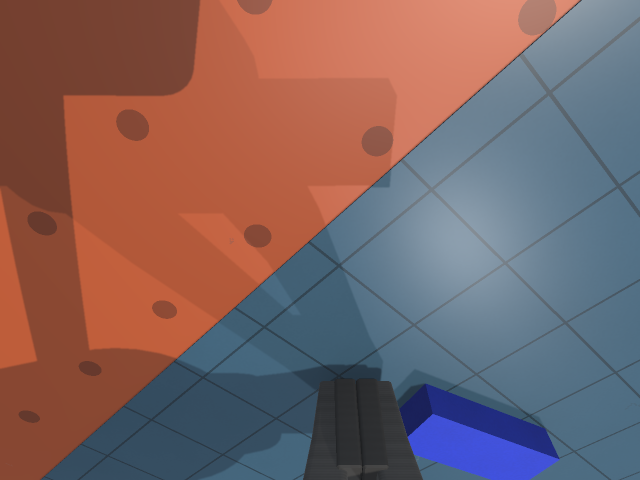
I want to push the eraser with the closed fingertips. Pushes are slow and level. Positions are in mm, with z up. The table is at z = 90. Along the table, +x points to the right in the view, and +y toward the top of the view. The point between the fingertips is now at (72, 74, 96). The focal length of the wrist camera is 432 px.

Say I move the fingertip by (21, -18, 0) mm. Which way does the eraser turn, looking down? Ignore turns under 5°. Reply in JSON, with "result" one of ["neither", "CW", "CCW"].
{"result": "CCW"}
